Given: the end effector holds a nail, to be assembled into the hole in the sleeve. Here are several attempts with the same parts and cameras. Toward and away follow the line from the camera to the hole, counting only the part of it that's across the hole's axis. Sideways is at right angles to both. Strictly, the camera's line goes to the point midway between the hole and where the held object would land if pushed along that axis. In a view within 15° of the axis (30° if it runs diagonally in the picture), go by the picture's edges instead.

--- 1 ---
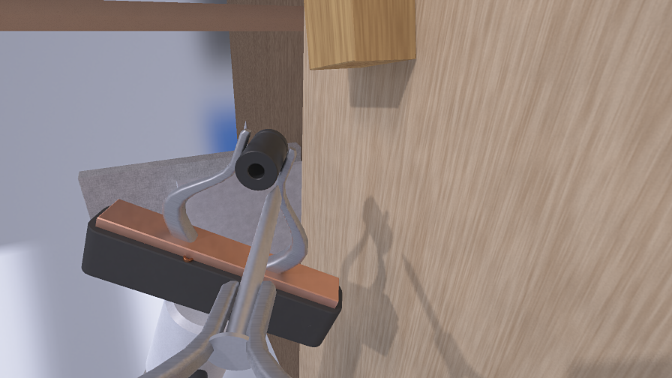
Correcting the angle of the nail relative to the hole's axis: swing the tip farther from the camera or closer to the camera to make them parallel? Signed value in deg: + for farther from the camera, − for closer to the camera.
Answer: 6
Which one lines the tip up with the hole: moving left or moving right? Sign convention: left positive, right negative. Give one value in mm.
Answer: 10.1
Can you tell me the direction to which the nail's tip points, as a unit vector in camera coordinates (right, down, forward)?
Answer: [0.01, -0.54, 0.84]

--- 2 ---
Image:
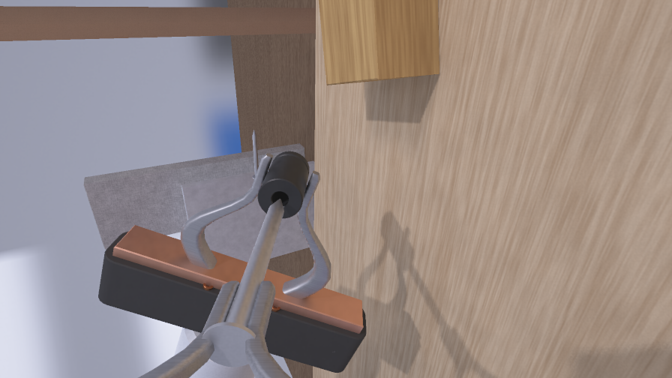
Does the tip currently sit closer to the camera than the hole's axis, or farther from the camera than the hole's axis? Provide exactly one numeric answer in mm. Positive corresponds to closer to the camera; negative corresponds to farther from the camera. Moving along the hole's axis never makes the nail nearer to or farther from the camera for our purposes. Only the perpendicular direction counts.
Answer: 0.0
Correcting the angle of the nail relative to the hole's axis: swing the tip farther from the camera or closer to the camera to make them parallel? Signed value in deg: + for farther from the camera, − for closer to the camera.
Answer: 0
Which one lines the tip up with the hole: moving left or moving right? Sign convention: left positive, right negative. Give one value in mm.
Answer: 0.0
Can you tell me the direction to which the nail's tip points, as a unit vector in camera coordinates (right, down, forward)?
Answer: [0.02, -0.43, 0.90]

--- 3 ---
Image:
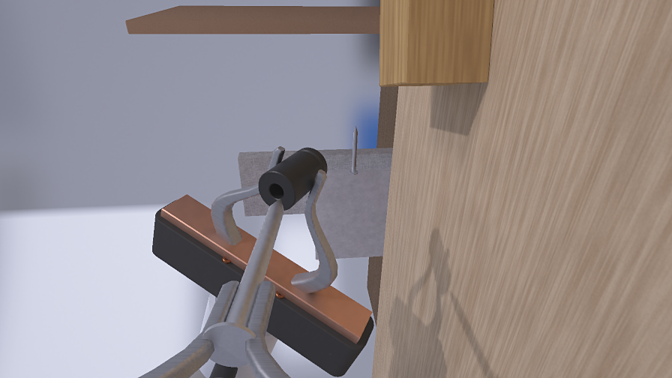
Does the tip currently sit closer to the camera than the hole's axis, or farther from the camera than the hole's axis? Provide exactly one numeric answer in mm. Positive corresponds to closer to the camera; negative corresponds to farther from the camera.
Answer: 3.4
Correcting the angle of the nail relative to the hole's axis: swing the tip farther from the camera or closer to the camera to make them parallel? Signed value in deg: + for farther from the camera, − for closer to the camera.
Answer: -17
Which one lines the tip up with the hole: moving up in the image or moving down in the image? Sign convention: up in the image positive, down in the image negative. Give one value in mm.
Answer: 3.6
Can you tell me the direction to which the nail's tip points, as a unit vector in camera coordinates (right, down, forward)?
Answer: [0.02, -0.43, 0.90]

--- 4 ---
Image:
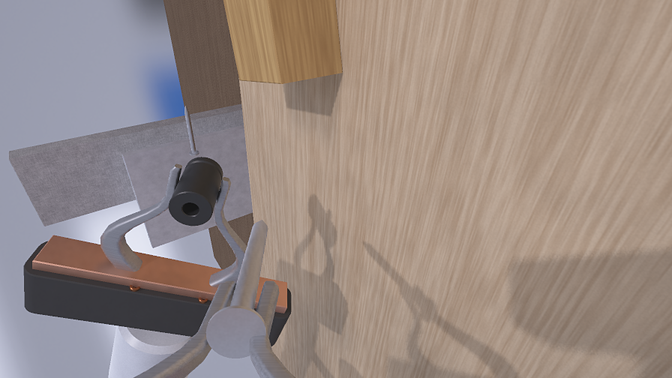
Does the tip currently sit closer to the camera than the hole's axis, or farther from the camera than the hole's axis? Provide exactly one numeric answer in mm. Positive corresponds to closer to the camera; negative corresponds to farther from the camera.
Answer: 10.7
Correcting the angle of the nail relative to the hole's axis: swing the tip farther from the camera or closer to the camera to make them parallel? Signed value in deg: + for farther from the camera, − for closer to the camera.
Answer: -16
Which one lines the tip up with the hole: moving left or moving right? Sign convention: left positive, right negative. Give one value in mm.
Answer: 29.0
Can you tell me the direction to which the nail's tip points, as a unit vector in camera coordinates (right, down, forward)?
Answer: [-0.11, -0.27, 0.96]

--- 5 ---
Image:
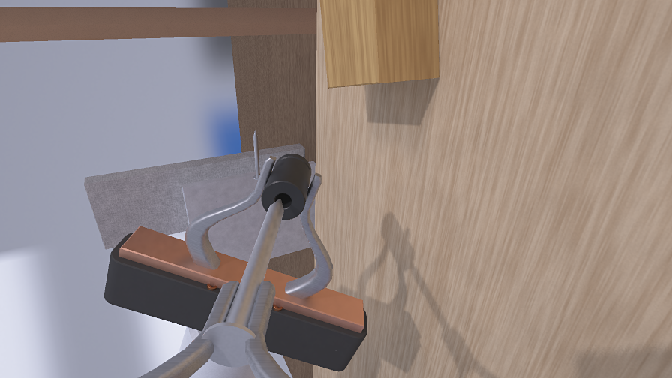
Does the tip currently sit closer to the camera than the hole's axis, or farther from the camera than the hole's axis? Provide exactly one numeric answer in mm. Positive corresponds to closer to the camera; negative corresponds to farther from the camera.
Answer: 1.8
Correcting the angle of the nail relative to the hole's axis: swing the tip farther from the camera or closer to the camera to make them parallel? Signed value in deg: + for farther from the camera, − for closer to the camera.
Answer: 0
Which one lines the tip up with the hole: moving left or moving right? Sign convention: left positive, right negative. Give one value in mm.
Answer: -1.4
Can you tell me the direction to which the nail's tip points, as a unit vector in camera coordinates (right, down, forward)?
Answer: [0.02, -0.43, 0.90]

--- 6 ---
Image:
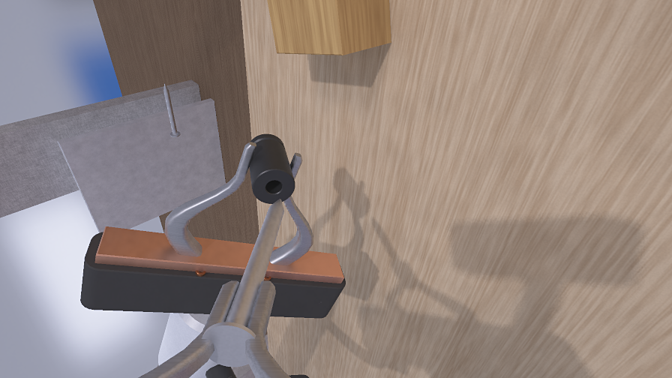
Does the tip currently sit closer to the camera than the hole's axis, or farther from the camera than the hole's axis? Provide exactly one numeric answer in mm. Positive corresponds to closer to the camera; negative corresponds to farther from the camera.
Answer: 1.1
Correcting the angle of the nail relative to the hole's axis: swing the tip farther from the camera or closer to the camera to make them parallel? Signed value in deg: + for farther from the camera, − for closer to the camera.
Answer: -12
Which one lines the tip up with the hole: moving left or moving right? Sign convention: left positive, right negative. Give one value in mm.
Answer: 1.3
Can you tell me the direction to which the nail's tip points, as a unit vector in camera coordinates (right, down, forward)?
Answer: [0.02, -0.43, 0.90]

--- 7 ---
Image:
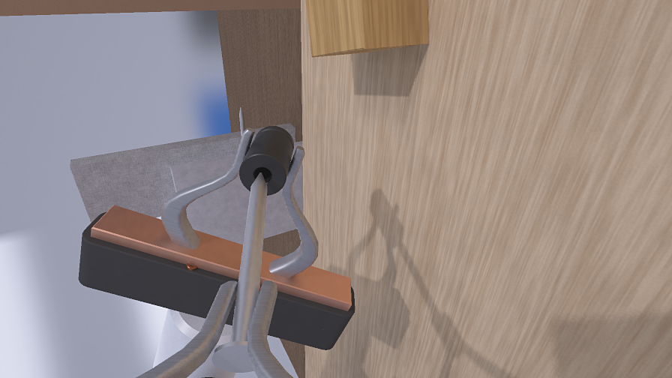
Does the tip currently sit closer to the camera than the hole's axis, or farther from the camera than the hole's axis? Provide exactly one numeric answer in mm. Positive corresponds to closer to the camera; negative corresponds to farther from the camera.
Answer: 0.9
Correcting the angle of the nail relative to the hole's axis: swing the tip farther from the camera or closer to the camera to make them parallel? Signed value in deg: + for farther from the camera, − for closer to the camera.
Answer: 8
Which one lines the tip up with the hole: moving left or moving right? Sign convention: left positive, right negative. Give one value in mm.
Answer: -1.0
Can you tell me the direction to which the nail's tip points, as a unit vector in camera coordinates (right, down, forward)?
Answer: [-0.09, -0.63, 0.77]

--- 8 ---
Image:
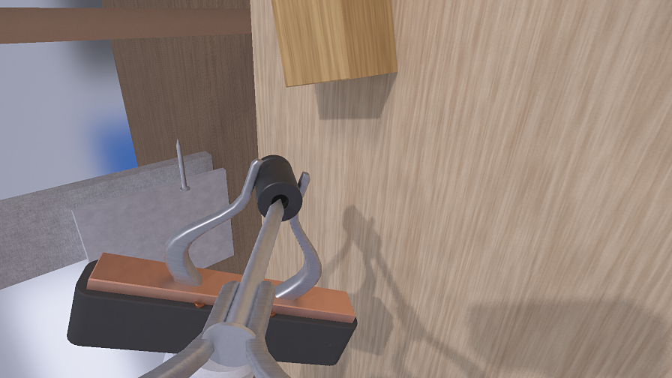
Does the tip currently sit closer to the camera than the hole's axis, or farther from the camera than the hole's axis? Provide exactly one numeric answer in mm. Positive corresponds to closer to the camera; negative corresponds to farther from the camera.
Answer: 1.5
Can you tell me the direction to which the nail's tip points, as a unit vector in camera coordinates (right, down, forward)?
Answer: [0.02, -0.43, 0.90]
